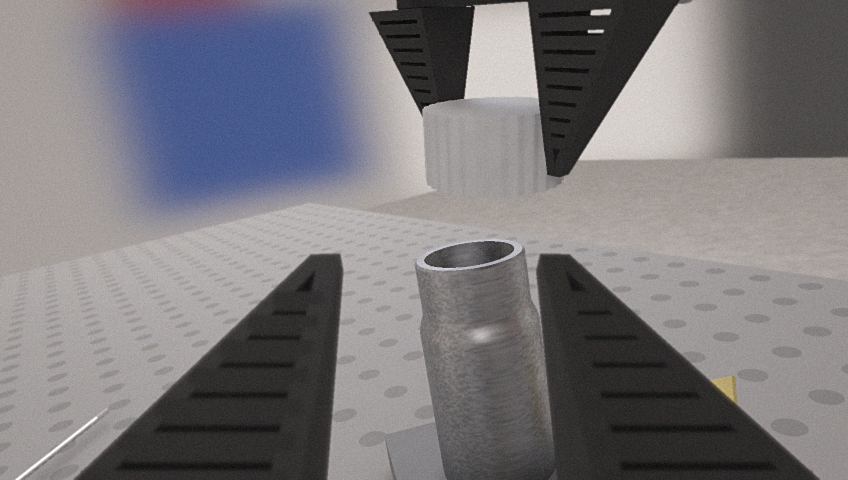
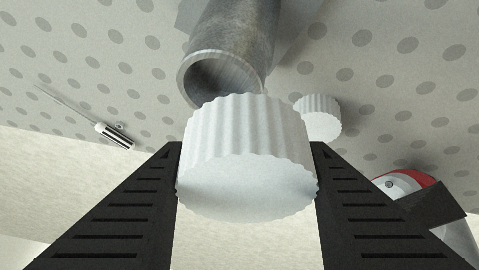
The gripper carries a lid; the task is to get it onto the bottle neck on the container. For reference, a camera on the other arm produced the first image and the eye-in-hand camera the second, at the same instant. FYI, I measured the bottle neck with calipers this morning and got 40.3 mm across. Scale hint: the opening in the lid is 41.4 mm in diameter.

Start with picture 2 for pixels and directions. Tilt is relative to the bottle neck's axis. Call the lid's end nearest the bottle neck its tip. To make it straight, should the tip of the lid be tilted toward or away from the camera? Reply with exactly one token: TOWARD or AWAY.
TOWARD
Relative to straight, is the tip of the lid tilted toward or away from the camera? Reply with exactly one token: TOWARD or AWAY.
AWAY
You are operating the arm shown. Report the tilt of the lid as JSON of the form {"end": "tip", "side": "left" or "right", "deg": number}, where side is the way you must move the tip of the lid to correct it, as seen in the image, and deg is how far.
{"end": "tip", "side": "right", "deg": 9}
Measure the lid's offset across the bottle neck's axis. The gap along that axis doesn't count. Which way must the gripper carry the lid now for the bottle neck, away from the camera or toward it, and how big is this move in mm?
Away from the camera, 5.0 mm.
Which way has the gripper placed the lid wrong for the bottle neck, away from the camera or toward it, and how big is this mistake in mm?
Toward the camera, 5.0 mm.
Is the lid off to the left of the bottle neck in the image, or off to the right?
It's off to the right.
